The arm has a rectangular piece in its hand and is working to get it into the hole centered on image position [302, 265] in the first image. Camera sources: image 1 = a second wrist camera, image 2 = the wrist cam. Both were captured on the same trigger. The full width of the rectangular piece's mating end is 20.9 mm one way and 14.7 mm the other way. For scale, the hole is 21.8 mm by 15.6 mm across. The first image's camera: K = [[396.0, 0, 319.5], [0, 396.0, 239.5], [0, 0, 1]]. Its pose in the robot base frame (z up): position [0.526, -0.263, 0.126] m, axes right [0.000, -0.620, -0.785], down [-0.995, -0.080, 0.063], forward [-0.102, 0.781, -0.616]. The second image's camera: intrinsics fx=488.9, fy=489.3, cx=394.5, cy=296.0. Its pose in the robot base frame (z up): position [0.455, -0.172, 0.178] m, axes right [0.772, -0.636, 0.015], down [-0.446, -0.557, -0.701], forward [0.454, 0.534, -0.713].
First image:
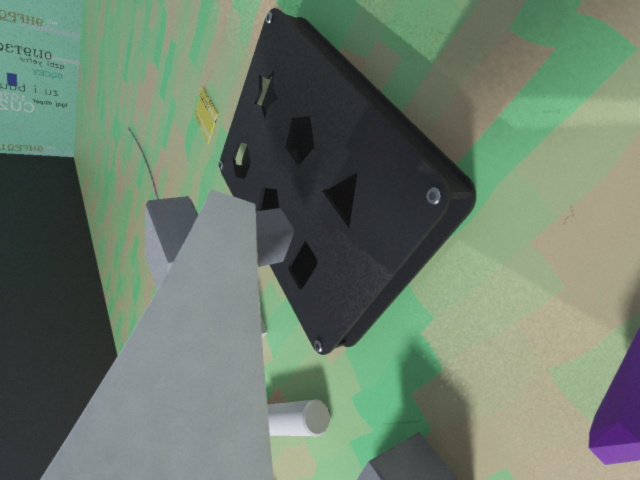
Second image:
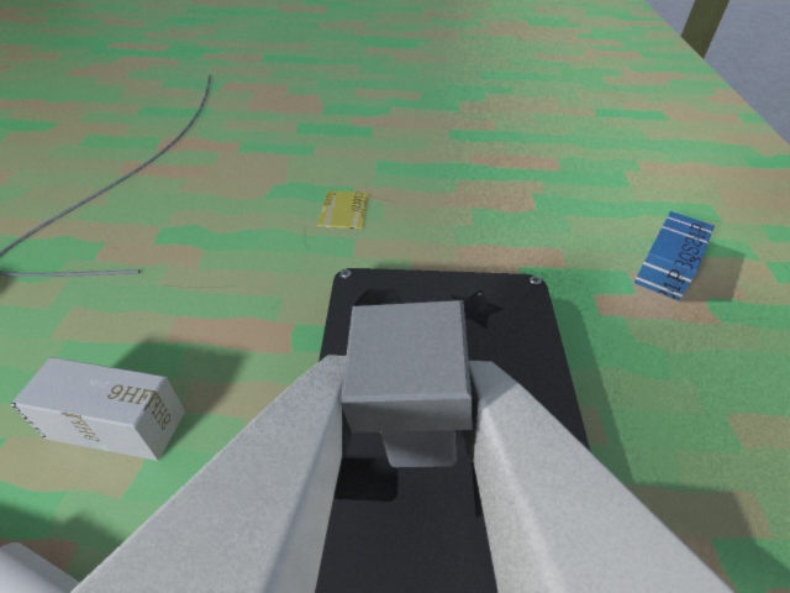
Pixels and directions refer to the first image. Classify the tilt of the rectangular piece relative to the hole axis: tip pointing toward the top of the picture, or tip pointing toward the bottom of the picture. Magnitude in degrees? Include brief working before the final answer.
Tip at x=280, y=235
50 mm back along its center line: x=157, y=258
If it were straight, that would be at x=158, y=243
The difference has a component of 14.1 px toward the bottom of the picture
At about 2.84 px/mm, that's 14.1 / 2.84 = 5.0 mm
Its tail end leans asin(5.0 / 50) = 6° that way, so its tip points toward the top of the picture
=> Up, 6°
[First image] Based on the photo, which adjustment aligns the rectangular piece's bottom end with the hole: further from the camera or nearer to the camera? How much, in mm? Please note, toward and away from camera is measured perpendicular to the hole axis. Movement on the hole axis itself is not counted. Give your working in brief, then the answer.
The first image: tip at x=280, y=235, hole at x=302, y=265
The second image: tip at x=422, y=444, hole at x=365, y=477
Let g be the gap along the axis, d the offset away from the first image's camera, and s the offset downward in the first image
s ≈ -14.1 mm
In the first image it looks 7.4 mm out along the axis: 0.82 g + 0.57 d + 0.03 s = 7.4
In the second image it looks 18.4 mm across the axis (right is positive): -0.68 d - 0.74 s = 18.4
Solving: g = 17.7 mm, d = -11.7 mm
=> Further, 11.7 mm
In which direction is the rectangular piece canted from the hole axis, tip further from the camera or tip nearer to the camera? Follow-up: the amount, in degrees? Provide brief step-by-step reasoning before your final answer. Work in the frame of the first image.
If it were straight, the rectangular piece would be seen about 58° from end-on
It's seen about 63° from end-on
Its tail end leans 63 - 58 = 5° further from the camera, so its tip points nearer to the camera
=> Nearer, 5°
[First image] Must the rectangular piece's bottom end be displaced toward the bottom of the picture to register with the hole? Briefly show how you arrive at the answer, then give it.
Tip at x=280, y=235, hole at x=302, y=265
Gap along the axis ≈ 17.8 mm
Pushed straight in, it lands at x=314, y=233
Its miss has a component of 30.5 px toward the top of the picture
Scale that way ≈ 2.16 px/mm
Offset = 30.5 / 2.16 = 14.1 mm
=> Yes
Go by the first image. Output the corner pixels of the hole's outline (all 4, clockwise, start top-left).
x=303, y=237, x=319, y=262, x=300, y=291, x=286, y=267
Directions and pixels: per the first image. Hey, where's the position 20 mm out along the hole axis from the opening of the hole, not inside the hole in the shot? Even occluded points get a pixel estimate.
x=265, y=269
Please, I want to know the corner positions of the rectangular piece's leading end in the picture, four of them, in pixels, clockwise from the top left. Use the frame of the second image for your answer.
x=390, y=424, x=454, y=422, x=456, y=466, x=388, y=467
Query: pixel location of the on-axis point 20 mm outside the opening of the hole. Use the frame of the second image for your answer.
x=364, y=448
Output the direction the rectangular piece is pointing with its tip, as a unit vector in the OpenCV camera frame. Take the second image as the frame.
[0.12, 0.69, 0.72]
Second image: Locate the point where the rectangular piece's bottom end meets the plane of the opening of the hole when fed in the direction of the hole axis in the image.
x=419, y=469
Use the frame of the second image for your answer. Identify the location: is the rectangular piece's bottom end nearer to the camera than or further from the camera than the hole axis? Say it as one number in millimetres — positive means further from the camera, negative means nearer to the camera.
3.2
